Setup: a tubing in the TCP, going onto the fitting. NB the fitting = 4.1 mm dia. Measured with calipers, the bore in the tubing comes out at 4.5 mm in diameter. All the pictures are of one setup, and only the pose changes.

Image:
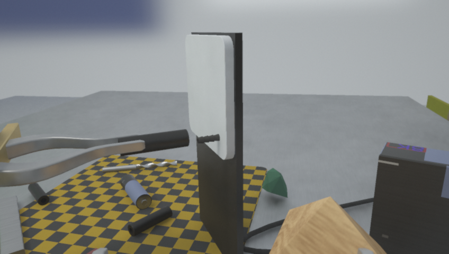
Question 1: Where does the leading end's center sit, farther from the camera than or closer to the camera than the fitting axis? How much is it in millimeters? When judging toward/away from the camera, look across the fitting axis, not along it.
1 mm closer
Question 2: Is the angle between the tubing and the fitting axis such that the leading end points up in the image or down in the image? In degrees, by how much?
0.1° down
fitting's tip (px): (197, 140)

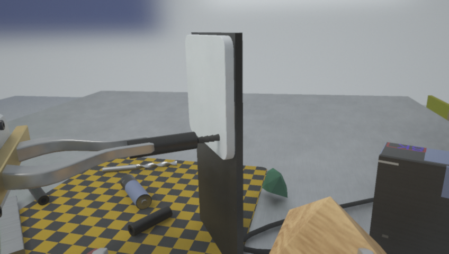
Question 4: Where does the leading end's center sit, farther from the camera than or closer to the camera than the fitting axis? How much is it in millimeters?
1 mm closer
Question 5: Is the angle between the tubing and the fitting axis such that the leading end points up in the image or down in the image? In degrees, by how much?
0.0°
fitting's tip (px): (197, 140)

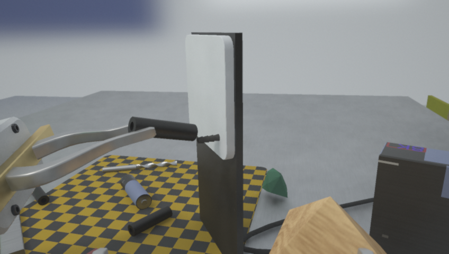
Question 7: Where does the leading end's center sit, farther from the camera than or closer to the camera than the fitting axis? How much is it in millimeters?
0 mm
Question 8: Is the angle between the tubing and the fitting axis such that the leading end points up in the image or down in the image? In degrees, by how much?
11.4° down
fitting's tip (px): (197, 140)

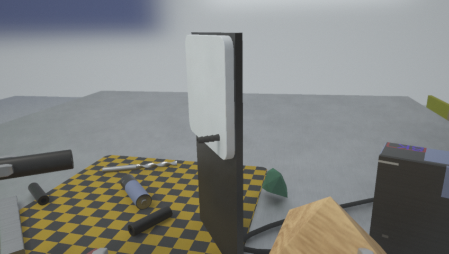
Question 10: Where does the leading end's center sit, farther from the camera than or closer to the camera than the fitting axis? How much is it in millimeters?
0 mm
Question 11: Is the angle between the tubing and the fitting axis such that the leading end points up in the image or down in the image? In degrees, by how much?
0.0°
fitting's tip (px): (197, 140)

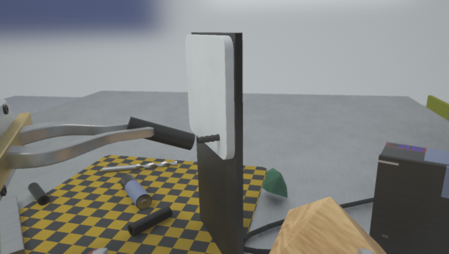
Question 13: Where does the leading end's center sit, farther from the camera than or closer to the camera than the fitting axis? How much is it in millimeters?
3 mm farther
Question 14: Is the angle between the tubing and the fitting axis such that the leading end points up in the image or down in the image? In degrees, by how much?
22.5° down
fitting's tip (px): (197, 140)

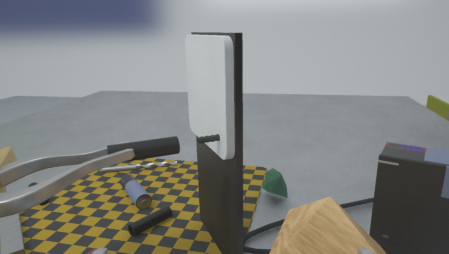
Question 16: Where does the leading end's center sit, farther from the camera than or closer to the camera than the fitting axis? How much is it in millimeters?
1 mm closer
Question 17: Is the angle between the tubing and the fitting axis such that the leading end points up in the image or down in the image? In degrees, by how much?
0.1° down
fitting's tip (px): (197, 140)

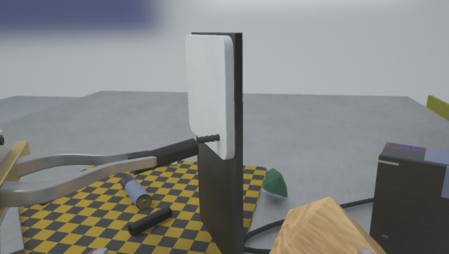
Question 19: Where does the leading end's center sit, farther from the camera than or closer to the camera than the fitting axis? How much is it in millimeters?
1 mm closer
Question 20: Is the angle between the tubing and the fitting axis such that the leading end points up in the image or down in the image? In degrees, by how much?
7.9° up
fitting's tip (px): (197, 140)

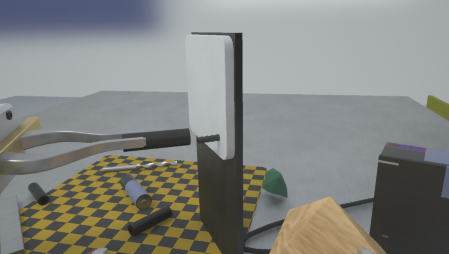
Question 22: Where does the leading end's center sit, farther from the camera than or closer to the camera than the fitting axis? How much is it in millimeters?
2 mm farther
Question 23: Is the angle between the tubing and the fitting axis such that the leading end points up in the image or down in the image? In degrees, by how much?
2.5° down
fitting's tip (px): (197, 140)
